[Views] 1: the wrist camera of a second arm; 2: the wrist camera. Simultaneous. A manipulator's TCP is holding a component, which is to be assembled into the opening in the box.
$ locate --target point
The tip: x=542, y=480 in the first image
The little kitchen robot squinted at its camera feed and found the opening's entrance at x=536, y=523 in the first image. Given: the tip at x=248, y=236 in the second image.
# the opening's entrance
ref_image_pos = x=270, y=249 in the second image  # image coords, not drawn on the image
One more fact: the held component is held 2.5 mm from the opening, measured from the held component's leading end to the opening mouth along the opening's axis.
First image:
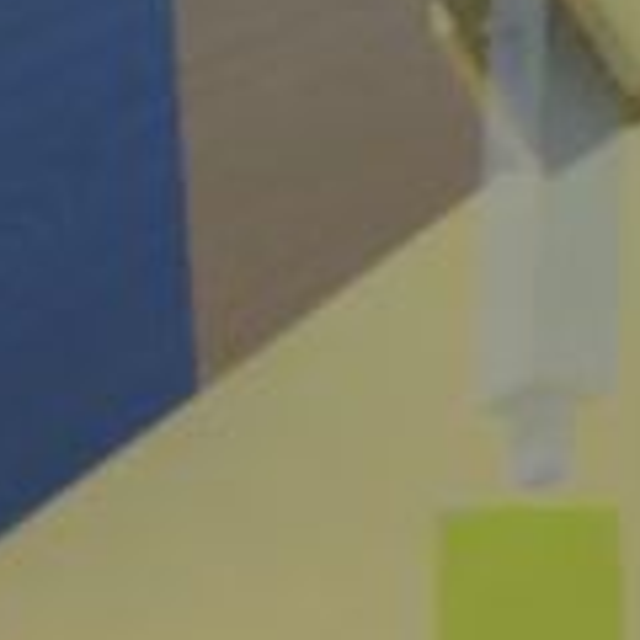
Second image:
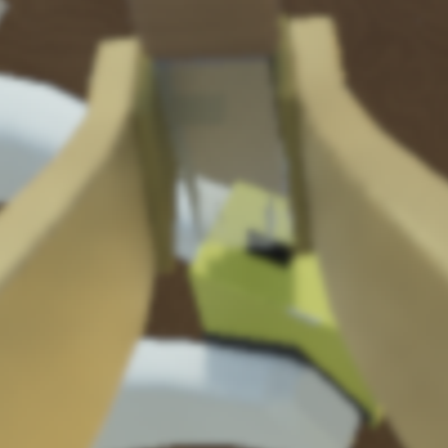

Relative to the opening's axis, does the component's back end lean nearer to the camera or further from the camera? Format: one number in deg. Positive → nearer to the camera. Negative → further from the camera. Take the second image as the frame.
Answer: 2.2
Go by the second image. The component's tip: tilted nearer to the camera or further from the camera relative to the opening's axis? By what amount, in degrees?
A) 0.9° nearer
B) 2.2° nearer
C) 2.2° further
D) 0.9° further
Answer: C
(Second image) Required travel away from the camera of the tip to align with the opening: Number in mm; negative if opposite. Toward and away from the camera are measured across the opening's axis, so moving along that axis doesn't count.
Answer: -0.9
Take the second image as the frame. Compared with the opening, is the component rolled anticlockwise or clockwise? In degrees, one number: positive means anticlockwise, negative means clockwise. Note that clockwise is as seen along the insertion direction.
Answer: 25.2
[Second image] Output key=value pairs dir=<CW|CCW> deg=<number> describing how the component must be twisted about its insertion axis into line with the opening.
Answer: dir=CW deg=25.2
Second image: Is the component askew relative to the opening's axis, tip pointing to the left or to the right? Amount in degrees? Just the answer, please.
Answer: 0.2° left
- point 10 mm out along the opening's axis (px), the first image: x=536, y=377
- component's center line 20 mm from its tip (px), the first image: x=551, y=191
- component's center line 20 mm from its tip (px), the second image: x=233, y=155
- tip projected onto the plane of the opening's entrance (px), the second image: x=250, y=245
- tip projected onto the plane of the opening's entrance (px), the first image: x=542, y=516
